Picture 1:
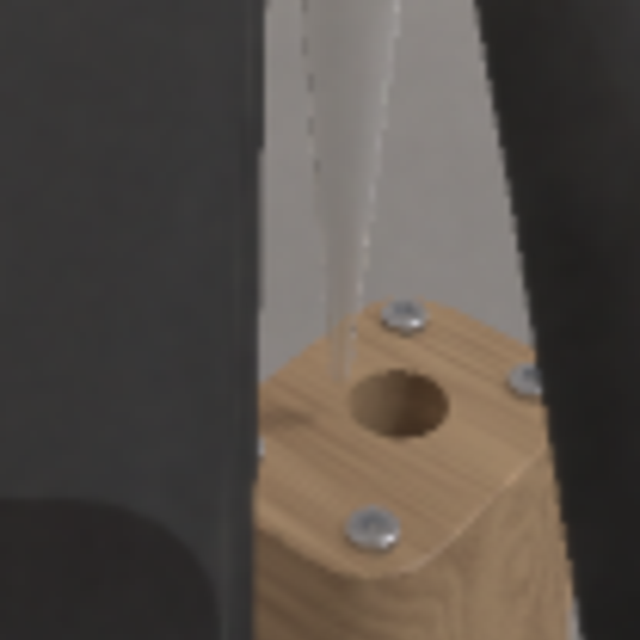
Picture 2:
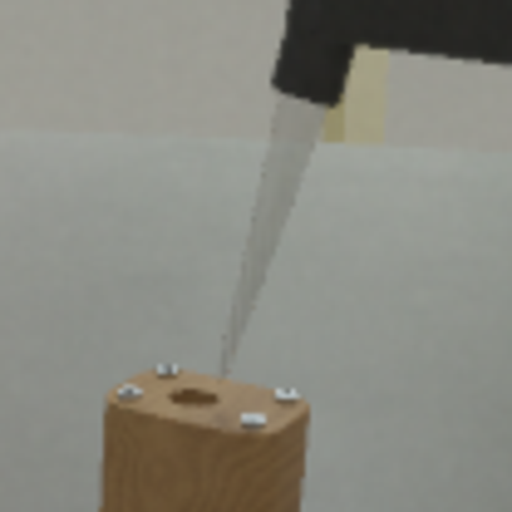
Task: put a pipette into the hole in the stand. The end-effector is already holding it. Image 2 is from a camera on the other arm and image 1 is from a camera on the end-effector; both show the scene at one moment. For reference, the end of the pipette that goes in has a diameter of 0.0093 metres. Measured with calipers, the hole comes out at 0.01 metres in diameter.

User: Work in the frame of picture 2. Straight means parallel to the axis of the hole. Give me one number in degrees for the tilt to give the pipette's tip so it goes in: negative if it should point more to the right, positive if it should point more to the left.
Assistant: -13°
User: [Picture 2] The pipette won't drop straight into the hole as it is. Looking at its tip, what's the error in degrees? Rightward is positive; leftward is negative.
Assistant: -13°
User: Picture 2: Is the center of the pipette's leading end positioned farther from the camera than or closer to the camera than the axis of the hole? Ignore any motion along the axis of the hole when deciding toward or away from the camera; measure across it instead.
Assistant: Closer
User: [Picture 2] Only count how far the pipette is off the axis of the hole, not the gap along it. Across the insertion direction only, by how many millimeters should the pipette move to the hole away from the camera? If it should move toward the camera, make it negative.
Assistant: +4.7 mm
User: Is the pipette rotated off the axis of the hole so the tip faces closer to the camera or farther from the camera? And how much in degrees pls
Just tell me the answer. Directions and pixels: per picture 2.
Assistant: Closer, 5 degrees
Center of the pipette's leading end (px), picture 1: (340, 376)
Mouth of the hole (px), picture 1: (398, 403)
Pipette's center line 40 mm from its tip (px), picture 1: (348, 65)
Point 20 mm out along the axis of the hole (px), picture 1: (400, 226)
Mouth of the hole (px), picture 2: (194, 398)
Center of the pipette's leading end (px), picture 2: (219, 379)
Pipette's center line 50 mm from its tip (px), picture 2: (297, 122)
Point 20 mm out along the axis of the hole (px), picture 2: (200, 297)
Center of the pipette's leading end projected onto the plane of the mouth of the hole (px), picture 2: (217, 408)
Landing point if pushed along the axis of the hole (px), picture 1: (340, 425)
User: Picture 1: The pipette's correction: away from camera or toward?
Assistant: Away from the camera.
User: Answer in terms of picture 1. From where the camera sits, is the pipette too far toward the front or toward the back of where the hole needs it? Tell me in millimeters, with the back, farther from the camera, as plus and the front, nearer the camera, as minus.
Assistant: -3.4 mm
